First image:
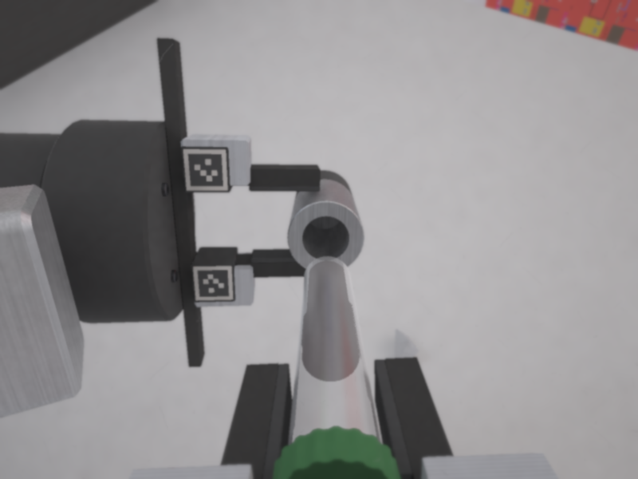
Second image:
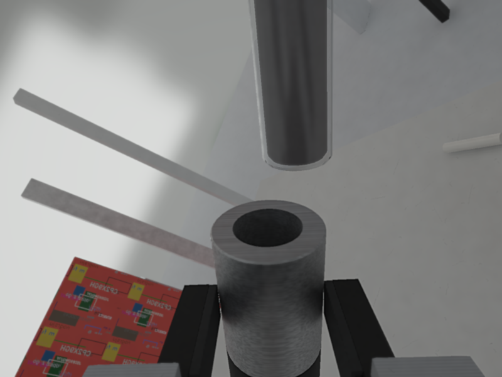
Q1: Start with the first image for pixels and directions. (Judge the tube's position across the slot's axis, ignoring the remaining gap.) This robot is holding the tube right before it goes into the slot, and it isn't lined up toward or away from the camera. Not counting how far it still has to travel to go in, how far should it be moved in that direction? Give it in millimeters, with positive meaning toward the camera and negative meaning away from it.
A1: +8 mm
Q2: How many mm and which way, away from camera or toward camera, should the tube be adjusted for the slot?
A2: 8 mm toward the camera.
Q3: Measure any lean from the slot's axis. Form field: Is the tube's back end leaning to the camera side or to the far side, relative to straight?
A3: The back end leans 2° to the camera side.
